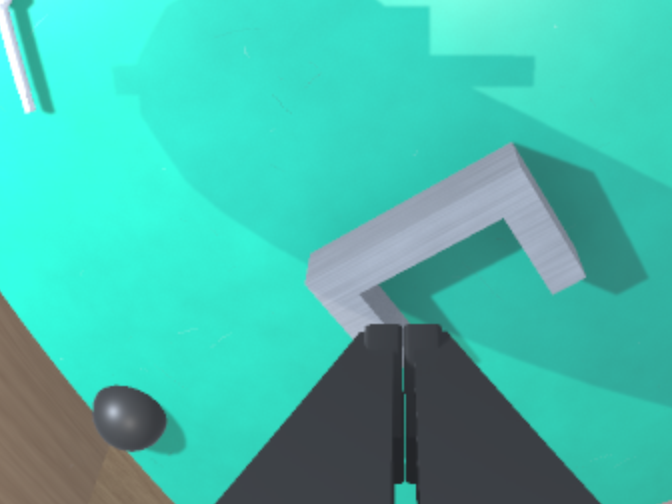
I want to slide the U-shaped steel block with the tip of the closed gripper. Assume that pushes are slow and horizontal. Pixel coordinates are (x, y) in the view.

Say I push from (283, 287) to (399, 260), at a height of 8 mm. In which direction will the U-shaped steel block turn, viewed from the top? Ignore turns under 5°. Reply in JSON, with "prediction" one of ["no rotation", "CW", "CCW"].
{"prediction": "no rotation"}
